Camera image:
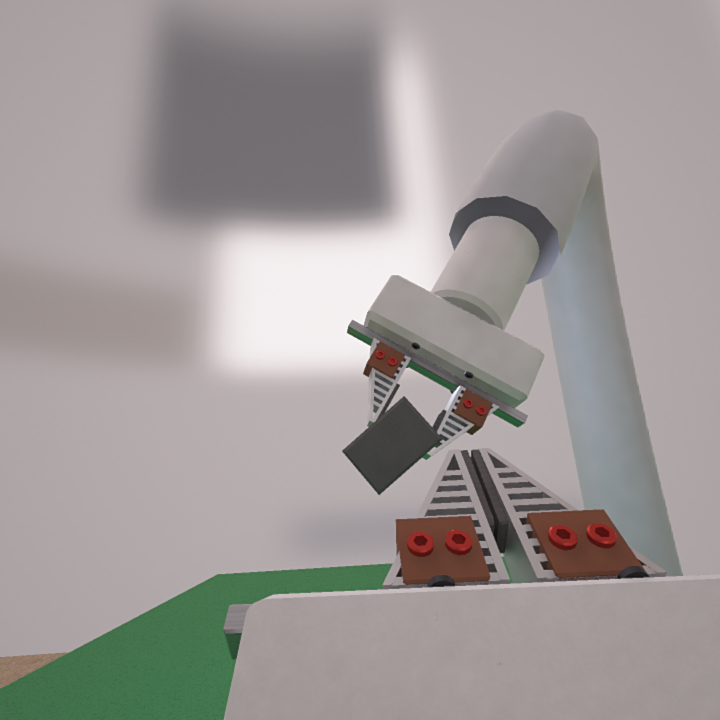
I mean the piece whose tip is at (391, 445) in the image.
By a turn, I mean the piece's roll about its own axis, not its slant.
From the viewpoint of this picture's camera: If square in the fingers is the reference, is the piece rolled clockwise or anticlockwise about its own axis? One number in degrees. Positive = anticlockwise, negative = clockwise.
-19.1
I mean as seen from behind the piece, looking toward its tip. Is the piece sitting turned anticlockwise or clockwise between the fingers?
Anticlockwise
